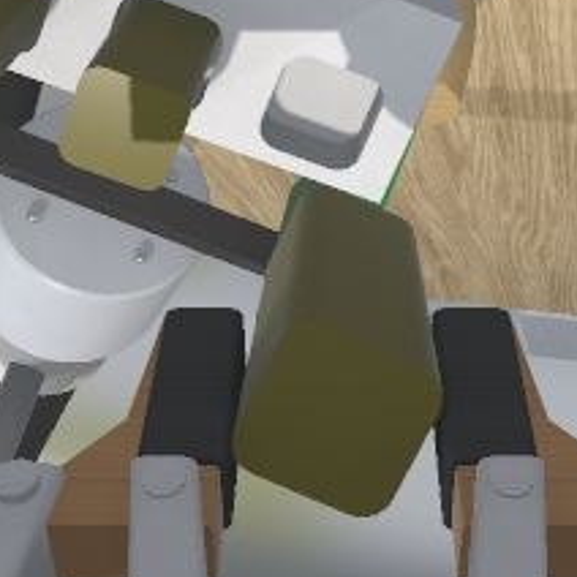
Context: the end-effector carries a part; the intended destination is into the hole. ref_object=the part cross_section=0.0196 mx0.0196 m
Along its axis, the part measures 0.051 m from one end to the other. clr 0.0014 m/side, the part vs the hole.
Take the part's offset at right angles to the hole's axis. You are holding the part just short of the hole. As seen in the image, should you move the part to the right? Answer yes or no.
No
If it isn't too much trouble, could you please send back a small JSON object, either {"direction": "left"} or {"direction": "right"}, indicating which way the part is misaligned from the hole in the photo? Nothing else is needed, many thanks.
{"direction": "right"}
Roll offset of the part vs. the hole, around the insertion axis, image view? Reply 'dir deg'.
cw 3
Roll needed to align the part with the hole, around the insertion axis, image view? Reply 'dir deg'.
ccw 3
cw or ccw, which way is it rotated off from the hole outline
cw
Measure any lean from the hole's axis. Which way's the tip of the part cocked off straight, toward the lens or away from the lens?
Away
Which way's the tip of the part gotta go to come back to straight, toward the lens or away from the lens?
Toward
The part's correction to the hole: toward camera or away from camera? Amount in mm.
Away from camera, 1.0 mm.
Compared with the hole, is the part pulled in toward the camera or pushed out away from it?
Pulled in
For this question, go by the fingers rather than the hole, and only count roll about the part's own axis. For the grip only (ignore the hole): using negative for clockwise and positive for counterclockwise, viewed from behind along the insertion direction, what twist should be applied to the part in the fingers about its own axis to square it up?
25°
